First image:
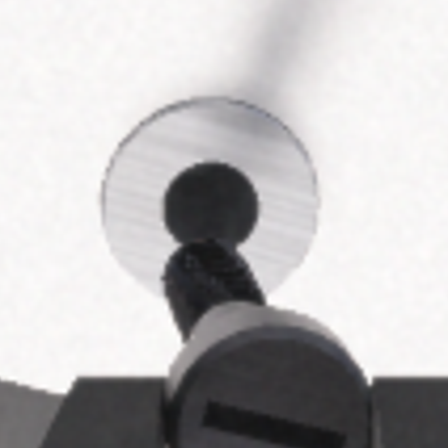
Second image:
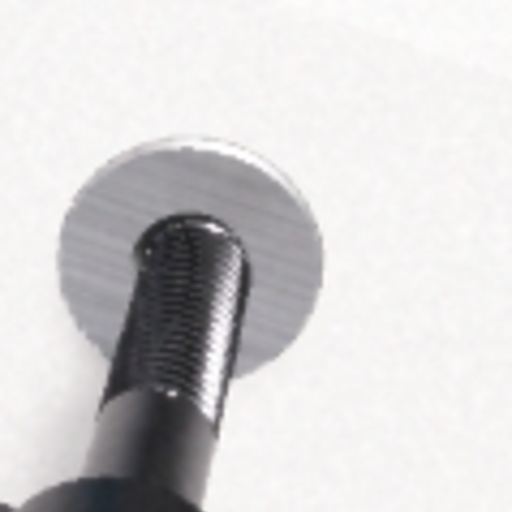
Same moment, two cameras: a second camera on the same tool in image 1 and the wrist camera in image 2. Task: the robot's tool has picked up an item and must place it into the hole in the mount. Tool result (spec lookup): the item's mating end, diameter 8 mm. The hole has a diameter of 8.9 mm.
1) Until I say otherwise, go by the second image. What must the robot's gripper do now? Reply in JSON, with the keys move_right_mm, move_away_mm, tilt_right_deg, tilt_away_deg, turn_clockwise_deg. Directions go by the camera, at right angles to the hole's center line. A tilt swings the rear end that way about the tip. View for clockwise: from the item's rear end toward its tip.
{"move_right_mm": -0.6, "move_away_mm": 3.9, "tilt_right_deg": 4, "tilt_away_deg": -4, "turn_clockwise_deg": 0}
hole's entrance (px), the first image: [210, 208]
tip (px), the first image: [205, 278]
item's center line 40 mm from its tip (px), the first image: [262, 403]
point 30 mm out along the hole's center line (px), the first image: [224, 310]
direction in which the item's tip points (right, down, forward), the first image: [-0.13, -0.30, 0.95]
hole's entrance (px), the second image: [189, 267]
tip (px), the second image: [197, 269]
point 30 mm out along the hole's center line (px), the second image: [168, 451]
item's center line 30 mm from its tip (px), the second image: [141, 492]
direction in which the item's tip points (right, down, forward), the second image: [0.13, -0.41, 0.90]
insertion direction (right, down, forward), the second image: [0.05, -0.36, 0.93]
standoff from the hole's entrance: 9.1 mm
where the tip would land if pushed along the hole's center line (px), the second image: [202, 220]
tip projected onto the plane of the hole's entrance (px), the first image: [201, 249]

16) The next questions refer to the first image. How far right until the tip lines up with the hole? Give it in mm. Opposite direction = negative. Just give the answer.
1.3

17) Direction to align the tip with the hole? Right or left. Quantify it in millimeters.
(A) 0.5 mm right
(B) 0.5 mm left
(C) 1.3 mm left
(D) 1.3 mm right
D
